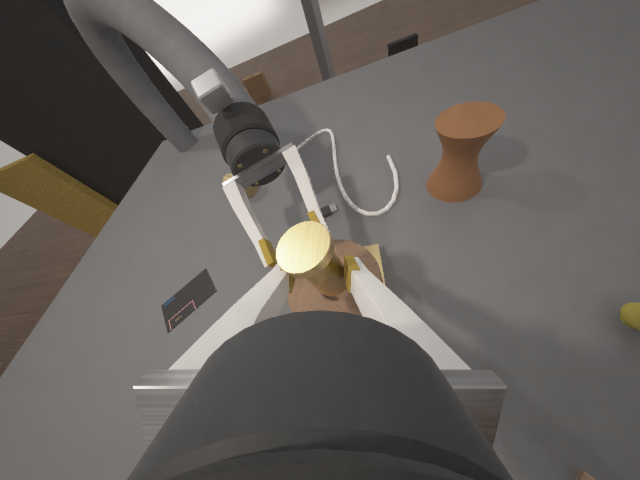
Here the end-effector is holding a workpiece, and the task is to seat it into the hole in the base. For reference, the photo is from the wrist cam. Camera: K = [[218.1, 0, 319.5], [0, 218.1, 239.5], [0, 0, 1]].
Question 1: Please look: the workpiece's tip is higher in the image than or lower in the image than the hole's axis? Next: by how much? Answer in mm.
6.4 mm lower
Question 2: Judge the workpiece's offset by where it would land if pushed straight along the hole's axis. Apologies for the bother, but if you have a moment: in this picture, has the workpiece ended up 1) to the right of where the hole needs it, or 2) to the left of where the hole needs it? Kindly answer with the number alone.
1
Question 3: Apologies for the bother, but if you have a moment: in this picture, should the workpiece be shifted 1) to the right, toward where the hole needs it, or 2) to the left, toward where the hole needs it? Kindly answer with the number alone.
2
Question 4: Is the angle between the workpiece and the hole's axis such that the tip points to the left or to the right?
Right
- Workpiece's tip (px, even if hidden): (333, 280)
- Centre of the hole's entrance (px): (334, 284)
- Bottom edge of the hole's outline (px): (335, 299)
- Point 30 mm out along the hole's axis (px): (325, 272)
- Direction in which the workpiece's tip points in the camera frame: [0.38, 0.50, 0.78]
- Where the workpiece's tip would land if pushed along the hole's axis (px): (340, 289)
